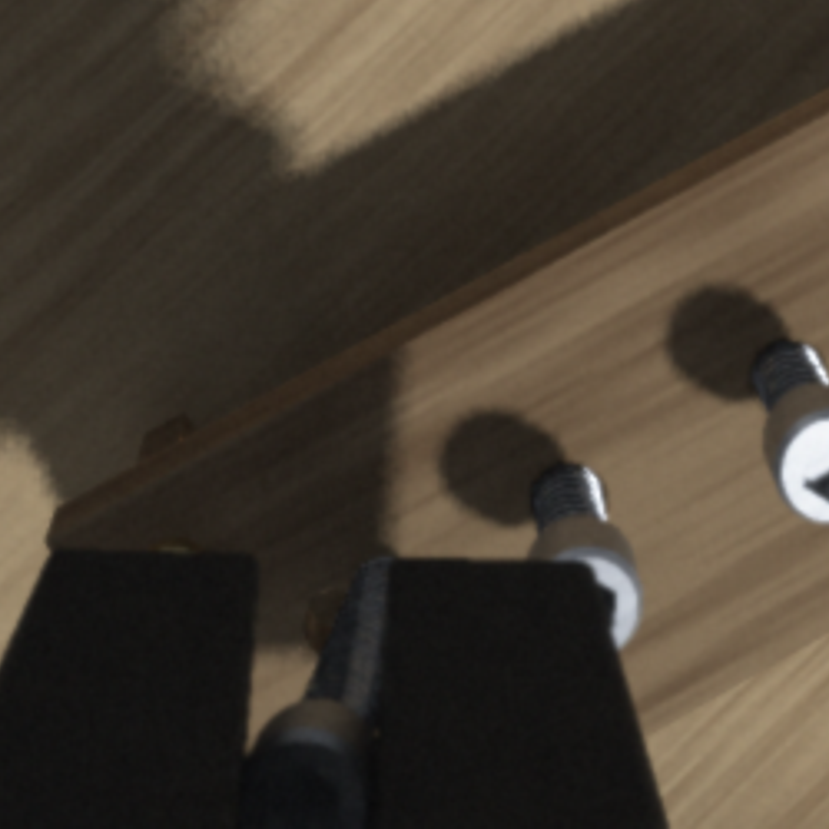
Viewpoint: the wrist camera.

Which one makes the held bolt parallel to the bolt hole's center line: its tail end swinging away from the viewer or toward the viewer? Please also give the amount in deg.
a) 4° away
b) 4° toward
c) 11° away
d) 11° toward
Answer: c
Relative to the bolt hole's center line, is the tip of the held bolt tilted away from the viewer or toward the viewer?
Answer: Away
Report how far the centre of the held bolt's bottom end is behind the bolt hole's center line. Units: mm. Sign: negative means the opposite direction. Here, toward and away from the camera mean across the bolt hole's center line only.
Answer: -2.4
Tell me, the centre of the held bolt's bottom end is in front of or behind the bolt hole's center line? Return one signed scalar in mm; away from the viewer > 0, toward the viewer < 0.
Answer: -2.4
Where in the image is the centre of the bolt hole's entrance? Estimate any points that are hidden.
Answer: (340, 628)
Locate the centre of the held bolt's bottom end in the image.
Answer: (385, 591)
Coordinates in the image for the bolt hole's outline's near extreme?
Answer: (341, 591)
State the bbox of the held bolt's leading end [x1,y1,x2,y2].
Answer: [352, 555, 418, 627]
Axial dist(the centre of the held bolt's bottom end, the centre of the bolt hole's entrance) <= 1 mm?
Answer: Yes
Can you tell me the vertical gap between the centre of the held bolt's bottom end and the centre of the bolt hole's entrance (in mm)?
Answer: 0.6
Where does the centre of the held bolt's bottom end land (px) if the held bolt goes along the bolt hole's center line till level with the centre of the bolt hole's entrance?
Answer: (385, 586)
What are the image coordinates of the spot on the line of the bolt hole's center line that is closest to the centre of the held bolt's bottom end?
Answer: (340, 633)
